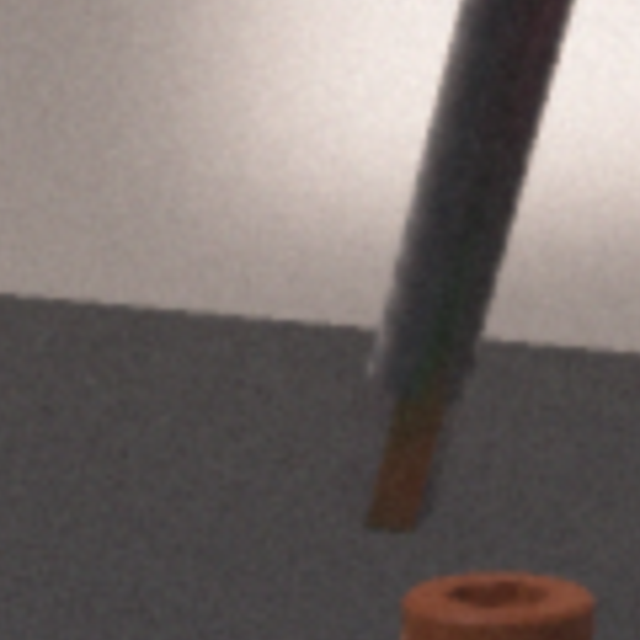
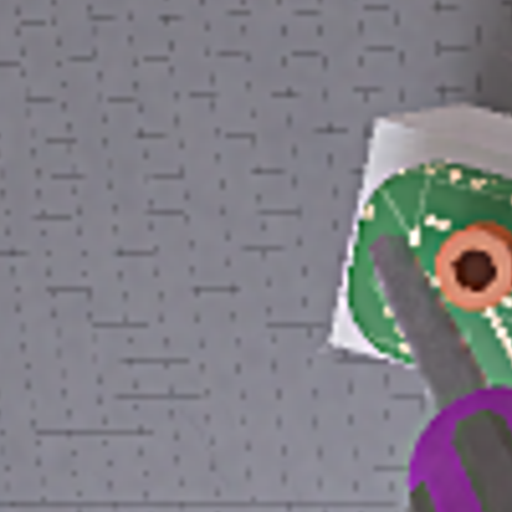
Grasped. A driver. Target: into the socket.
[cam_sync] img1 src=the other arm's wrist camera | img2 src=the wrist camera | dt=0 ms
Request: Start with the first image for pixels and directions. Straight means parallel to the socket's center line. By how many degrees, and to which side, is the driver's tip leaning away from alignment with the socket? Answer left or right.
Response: 12.4 degrees, left

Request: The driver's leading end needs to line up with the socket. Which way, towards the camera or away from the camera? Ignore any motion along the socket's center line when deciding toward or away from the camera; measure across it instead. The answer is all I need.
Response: Towards

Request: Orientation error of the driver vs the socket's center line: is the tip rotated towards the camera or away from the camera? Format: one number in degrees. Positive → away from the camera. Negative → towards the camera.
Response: 18.0

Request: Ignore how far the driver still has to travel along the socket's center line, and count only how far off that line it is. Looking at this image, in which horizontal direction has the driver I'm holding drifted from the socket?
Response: To the left.

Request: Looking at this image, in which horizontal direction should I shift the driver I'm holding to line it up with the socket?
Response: To the right.
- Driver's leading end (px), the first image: [382, 512]
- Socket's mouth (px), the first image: [498, 594]
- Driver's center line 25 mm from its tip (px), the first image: [477, 152]
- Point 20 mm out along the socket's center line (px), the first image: [512, 267]
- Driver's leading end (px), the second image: [389, 252]
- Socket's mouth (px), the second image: [474, 270]
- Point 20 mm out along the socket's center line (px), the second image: [446, 292]
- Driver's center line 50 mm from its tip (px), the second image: [442, 356]
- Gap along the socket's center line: 3.2 mm
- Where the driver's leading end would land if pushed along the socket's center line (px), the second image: [394, 249]
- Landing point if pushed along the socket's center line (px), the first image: [381, 559]

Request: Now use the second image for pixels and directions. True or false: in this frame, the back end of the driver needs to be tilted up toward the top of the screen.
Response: True

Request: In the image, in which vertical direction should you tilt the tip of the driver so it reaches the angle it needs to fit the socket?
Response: Down

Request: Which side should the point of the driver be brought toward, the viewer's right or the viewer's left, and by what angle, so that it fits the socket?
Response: The viewer's right, 20.7°

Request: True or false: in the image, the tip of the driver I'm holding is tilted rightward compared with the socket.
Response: False

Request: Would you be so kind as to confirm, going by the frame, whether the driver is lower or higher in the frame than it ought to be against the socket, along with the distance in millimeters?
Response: Higher, 2.9 mm
